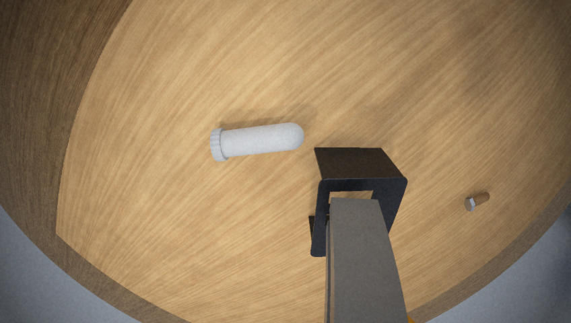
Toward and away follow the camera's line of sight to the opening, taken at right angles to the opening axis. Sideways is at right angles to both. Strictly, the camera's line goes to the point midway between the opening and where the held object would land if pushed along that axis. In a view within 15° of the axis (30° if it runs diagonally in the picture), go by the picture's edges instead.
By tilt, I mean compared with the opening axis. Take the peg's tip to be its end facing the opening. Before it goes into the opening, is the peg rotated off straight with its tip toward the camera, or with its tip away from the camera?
It's rotated with its tip away from the camera.
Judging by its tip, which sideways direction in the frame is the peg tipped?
Right
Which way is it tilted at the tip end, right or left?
right
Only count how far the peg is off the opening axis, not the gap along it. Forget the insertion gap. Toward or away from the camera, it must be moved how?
Away from the camera
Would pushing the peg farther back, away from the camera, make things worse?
No
